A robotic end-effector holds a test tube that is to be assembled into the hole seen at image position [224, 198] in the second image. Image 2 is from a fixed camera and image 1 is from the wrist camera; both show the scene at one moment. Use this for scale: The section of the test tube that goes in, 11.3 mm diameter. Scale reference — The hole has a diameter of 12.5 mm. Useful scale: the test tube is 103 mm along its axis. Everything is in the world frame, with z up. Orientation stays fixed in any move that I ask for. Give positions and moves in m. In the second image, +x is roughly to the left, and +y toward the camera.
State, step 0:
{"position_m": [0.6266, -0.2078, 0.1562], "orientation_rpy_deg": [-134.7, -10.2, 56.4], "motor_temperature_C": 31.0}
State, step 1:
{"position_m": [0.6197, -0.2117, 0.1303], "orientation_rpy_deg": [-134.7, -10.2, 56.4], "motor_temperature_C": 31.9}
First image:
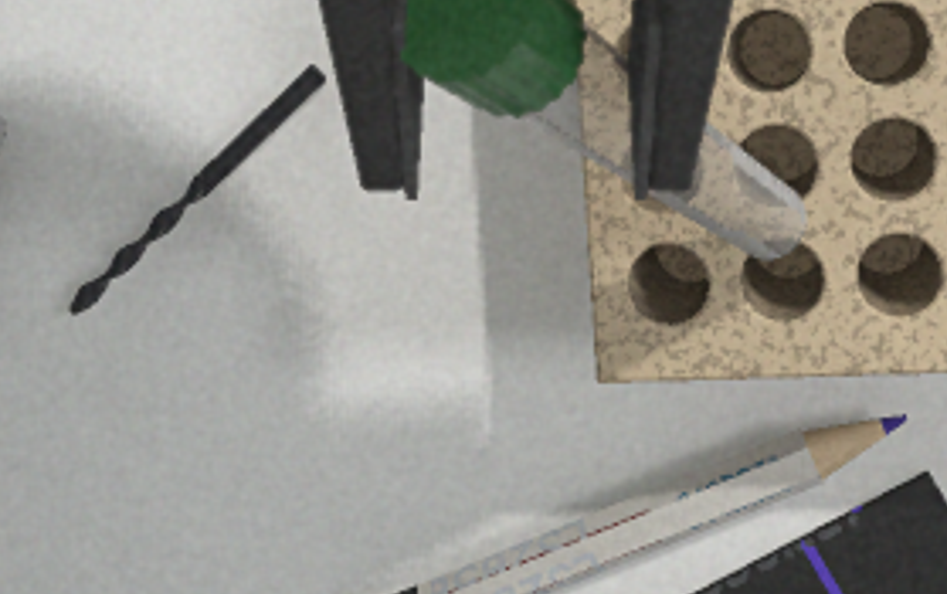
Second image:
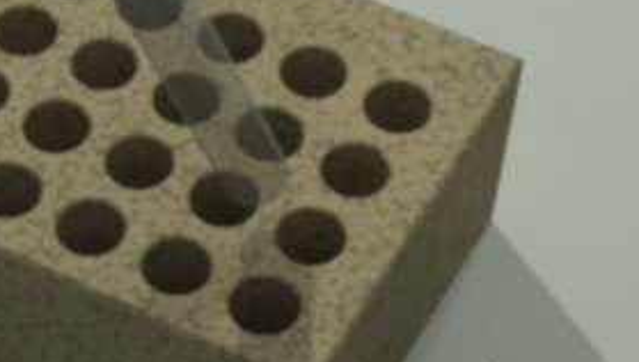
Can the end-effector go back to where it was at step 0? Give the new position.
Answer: [0.6266, -0.2078, 0.1562]

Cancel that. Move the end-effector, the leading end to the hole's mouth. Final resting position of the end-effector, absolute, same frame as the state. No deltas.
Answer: [0.6255, -0.2161, 0.1207]

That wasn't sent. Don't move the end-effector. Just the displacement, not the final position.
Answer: [0.0000, 0.0000, 0.0000]
